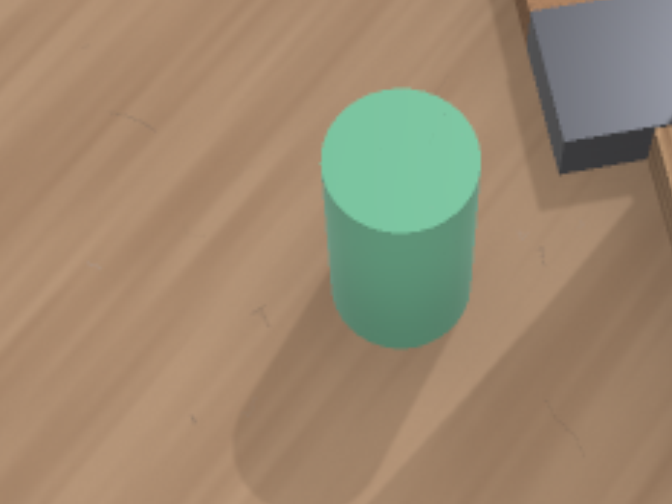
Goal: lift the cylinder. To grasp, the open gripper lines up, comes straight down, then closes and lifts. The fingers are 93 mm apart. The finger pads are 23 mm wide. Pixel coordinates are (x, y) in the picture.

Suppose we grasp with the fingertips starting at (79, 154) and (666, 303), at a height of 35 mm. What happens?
It's held firmly, and lifts cleanly.
